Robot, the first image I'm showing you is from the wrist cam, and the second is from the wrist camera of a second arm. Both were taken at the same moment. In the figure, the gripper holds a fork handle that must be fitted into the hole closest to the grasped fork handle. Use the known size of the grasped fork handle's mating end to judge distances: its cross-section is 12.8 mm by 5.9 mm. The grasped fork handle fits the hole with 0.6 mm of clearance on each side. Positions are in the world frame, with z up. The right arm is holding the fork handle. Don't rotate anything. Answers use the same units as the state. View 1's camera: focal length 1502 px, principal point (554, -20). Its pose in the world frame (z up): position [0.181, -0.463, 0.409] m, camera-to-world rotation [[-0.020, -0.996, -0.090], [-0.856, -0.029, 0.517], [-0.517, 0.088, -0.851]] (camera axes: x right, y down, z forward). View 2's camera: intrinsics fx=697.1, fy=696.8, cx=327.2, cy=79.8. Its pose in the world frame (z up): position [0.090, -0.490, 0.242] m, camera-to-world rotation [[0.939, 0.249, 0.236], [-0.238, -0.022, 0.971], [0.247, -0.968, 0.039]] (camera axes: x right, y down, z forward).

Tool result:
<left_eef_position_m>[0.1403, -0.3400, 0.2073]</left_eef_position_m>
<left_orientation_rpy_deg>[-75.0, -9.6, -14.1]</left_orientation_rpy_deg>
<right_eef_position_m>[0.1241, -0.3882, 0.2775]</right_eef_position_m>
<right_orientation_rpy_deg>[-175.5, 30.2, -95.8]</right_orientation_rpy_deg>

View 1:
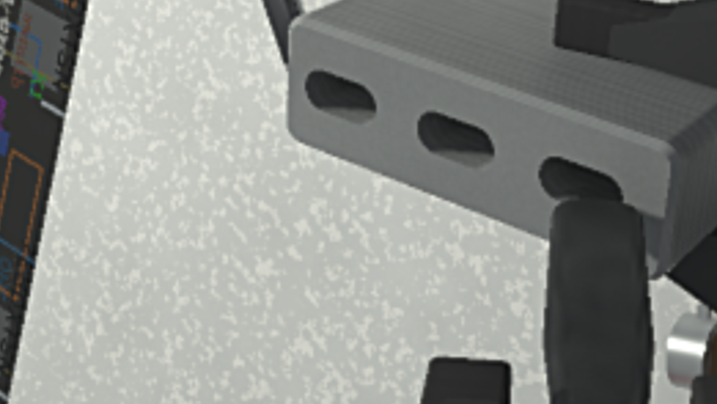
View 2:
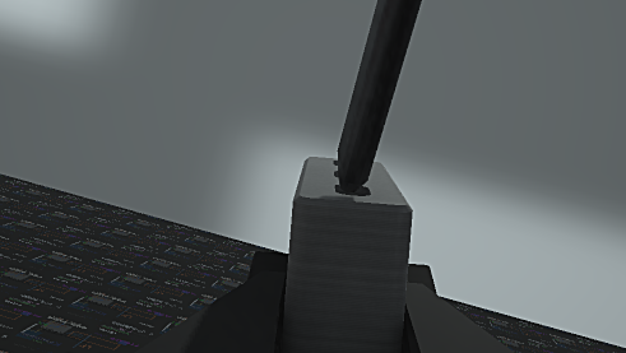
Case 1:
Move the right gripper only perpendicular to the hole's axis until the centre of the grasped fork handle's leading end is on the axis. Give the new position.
[0.1263, -0.3844, 0.2779]
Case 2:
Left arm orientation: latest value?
[-75.0, -9.6, -14.1]
